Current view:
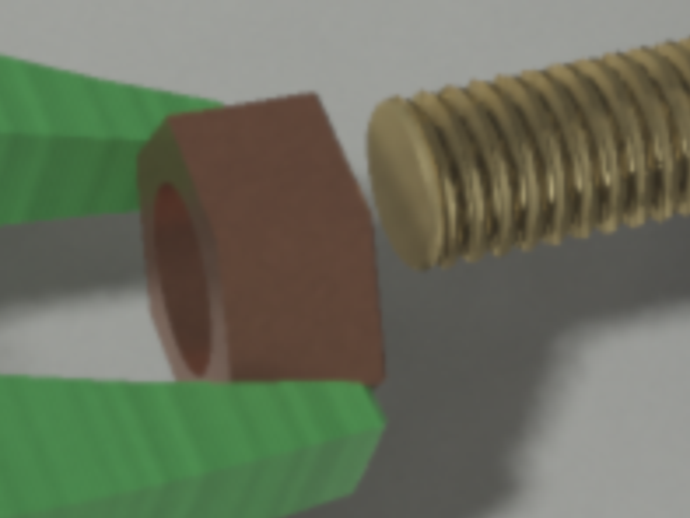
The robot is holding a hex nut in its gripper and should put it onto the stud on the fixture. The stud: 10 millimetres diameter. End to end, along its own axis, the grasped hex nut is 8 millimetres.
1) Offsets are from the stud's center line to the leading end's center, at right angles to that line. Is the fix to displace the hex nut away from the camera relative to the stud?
Yes
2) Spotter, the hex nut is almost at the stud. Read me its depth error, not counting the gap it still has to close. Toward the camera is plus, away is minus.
+1 mm
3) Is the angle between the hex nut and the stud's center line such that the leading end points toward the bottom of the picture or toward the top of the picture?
down
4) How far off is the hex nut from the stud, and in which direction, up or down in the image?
3 mm down
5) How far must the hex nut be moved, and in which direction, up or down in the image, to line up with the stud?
3 mm up
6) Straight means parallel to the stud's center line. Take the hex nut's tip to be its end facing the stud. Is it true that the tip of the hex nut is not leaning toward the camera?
No
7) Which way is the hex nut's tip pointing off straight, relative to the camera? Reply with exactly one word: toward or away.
toward
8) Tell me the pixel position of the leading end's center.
x=332, y=253
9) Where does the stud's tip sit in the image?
x=397, y=186
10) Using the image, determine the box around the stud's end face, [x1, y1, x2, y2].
[364, 101, 432, 271]
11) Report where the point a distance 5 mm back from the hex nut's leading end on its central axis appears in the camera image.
x=244, y=268
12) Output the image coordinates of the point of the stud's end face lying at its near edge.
x=426, y=180
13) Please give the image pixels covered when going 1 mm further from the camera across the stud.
5.9
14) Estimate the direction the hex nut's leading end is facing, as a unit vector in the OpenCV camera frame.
[0.98, -0.15, 0.14]
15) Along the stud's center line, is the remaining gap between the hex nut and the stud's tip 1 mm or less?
no
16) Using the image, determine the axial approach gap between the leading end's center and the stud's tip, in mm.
5 mm
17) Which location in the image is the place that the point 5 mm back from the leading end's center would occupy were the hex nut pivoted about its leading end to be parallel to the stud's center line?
x=245, y=272
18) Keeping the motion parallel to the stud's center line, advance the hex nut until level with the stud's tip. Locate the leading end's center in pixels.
x=417, y=235
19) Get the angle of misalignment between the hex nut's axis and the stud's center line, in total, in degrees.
2.9 degrees
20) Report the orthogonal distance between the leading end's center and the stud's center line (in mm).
3 mm
